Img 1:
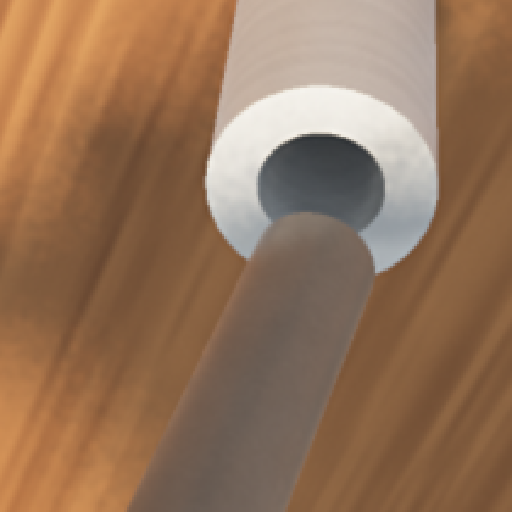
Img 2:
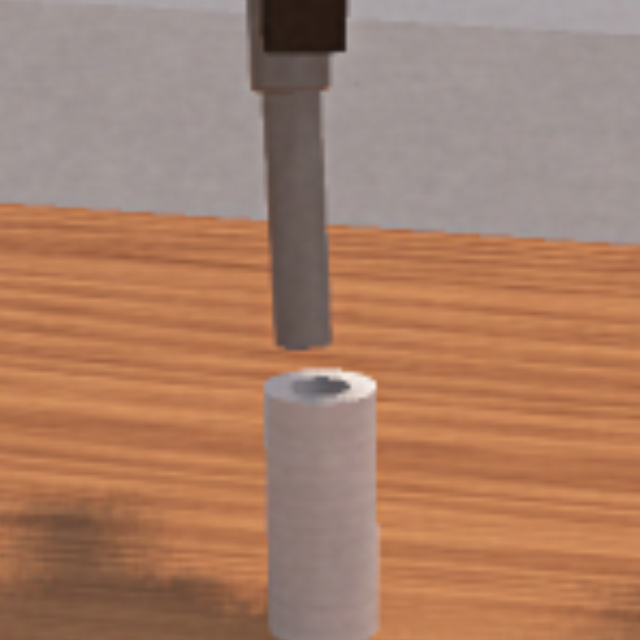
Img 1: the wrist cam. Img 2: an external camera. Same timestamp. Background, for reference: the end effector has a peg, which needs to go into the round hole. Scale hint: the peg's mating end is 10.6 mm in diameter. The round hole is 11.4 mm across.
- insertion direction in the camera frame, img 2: [-0.02, 0.90, 0.43]
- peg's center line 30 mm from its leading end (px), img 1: (223, 471)

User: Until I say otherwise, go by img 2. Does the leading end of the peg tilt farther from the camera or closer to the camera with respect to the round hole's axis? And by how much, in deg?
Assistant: closer, 11°

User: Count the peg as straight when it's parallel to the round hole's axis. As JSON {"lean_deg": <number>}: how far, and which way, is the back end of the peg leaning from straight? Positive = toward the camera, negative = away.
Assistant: {"lean_deg": -11}
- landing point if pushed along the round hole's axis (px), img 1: (320, 215)
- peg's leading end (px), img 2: (303, 346)
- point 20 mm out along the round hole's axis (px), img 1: (310, 313)
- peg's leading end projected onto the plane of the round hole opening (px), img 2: (304, 387)

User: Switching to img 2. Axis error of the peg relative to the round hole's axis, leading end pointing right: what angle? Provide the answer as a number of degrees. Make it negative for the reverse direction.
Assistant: 2
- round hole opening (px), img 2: (319, 386)
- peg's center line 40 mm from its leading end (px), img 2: (292, 121)
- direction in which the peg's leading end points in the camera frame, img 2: [0.03, 0.97, 0.26]

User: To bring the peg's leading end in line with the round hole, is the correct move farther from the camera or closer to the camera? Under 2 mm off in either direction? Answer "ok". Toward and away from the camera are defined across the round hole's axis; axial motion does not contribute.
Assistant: ok
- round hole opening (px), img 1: (320, 188)
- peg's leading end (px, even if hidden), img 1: (316, 261)
